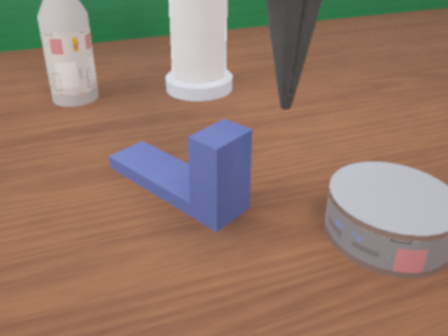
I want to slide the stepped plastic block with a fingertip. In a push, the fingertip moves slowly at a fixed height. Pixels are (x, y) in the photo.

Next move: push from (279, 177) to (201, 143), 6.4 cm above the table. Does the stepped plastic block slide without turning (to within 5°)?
No.
